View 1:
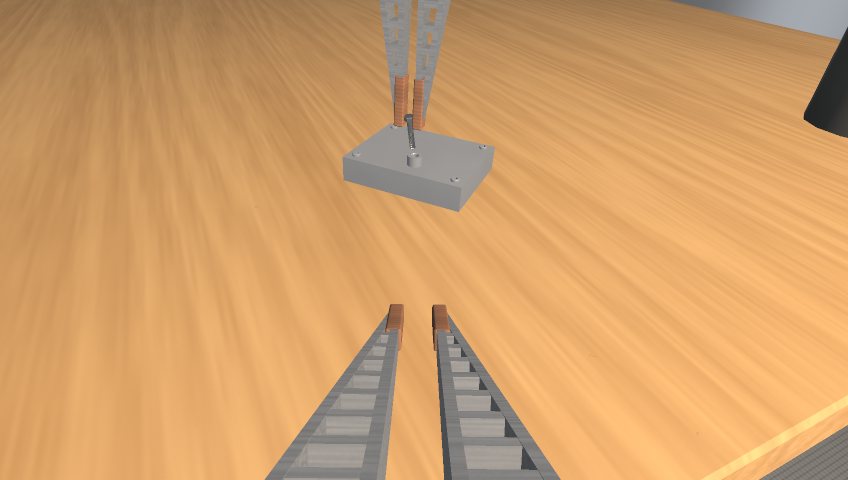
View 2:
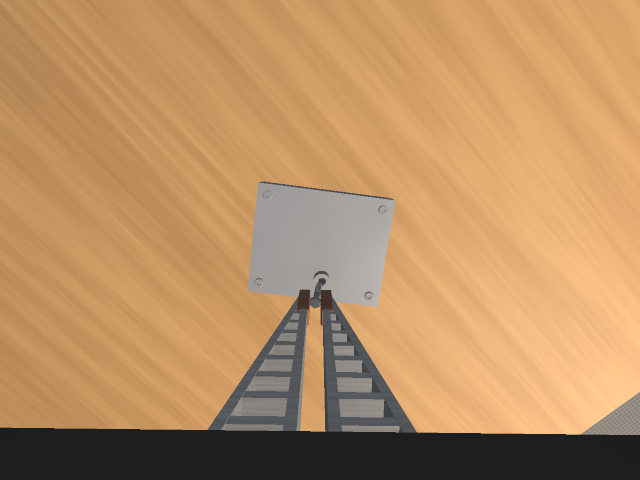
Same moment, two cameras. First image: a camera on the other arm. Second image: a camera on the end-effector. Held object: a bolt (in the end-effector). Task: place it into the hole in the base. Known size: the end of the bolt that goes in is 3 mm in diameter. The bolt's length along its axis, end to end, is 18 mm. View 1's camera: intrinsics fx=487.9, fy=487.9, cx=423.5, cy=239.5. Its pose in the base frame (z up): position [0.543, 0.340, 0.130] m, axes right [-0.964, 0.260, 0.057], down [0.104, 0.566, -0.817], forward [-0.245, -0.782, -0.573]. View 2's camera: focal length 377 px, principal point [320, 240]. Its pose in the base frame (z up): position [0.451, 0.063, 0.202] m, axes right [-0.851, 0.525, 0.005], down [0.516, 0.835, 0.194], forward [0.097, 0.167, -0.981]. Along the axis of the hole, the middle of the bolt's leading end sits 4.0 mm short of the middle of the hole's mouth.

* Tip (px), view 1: [412, 147]
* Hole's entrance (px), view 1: [414, 154]
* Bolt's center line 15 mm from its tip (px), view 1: [409, 122]
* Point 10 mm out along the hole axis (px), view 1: [415, 137]
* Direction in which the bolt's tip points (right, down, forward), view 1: [0.09, 0.74, 0.67]
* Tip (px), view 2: [319, 284]
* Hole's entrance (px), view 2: [321, 281]
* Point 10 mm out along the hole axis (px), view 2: [321, 287]
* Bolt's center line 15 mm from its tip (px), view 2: [315, 299]
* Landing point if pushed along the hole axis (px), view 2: [319, 282]
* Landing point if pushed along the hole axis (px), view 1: [412, 154]

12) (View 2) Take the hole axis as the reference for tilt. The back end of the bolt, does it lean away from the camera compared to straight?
Yes

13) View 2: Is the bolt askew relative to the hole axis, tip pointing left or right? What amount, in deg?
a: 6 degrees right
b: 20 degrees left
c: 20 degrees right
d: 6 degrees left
a

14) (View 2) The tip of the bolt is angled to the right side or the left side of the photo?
It is angled to the right side.

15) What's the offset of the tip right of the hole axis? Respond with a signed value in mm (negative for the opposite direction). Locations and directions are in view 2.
-1.3
